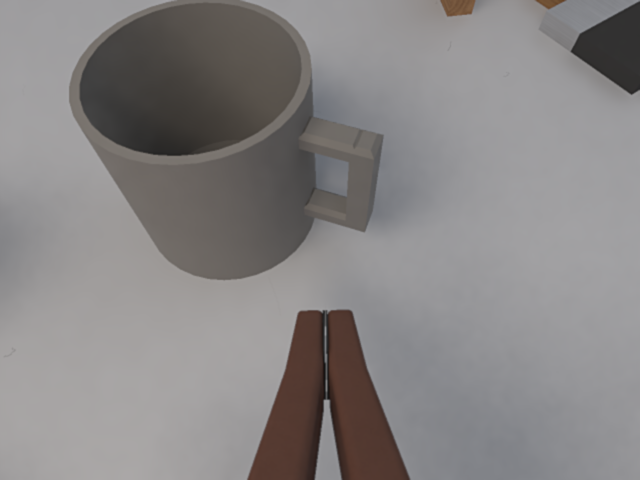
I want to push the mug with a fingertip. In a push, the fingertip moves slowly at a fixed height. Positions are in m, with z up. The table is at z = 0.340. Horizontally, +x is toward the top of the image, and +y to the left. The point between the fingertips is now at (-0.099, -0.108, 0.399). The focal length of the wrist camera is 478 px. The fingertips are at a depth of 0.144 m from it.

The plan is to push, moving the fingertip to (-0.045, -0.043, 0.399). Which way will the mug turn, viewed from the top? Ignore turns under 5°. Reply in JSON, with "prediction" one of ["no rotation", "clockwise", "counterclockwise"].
{"prediction": "clockwise"}

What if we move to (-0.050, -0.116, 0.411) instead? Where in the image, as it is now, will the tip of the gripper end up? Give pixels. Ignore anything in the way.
(347, 179)

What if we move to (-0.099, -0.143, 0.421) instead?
(460, 304)
